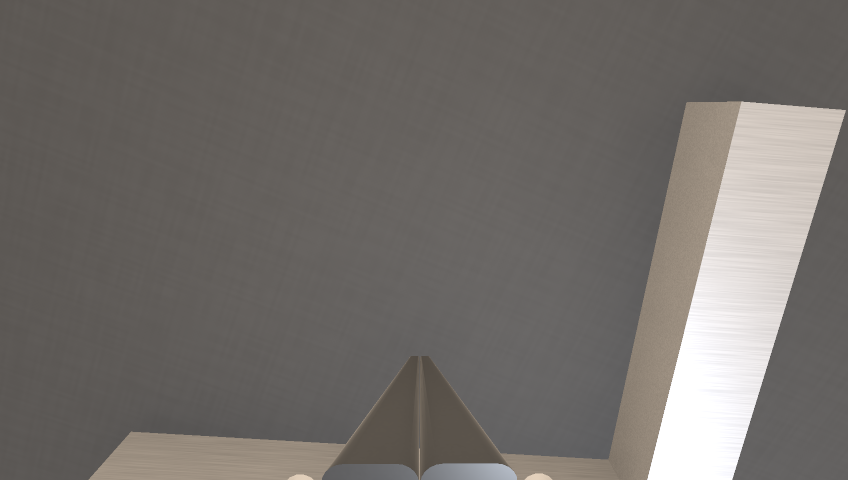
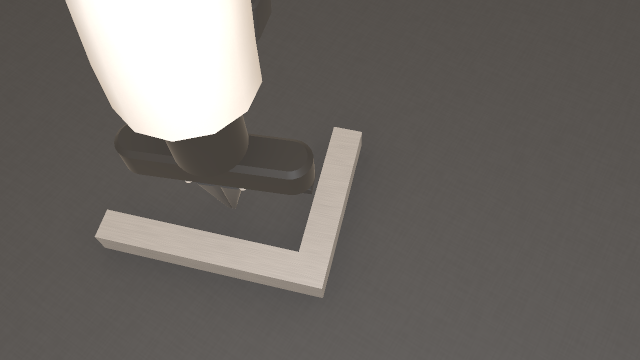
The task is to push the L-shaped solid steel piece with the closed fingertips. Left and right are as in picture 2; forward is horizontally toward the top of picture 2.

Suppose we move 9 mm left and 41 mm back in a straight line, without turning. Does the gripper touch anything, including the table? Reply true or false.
true
